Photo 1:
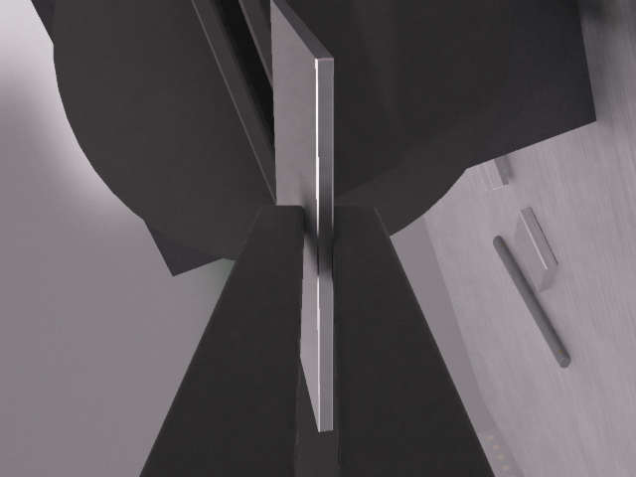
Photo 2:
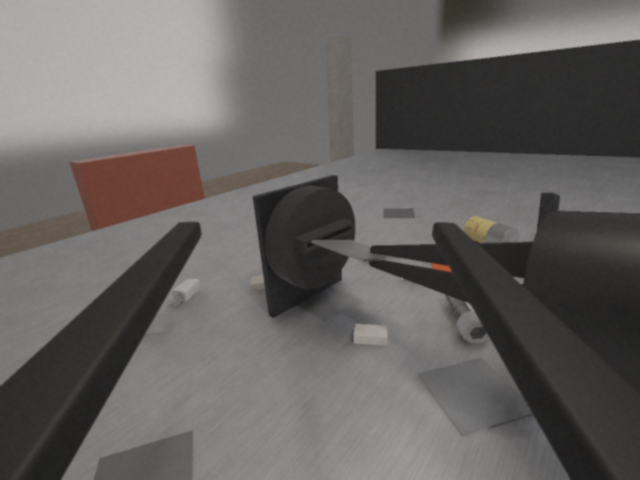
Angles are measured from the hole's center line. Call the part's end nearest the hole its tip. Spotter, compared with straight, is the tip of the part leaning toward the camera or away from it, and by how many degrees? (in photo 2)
Toward the camera, 3°

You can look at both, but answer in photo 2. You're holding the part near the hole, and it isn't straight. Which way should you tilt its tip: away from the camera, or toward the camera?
away

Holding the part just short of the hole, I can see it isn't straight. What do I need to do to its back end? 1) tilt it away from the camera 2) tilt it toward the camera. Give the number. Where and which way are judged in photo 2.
2

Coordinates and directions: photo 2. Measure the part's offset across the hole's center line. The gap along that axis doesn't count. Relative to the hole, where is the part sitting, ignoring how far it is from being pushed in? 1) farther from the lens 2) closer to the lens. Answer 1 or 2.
2

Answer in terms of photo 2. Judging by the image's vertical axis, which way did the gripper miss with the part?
Down

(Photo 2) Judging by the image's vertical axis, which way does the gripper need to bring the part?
Up

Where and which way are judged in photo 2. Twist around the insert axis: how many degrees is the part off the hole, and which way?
19°, clockwise

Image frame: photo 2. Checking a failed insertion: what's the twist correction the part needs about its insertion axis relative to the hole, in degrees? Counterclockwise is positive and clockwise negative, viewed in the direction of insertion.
19°

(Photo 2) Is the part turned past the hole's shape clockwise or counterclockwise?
clockwise
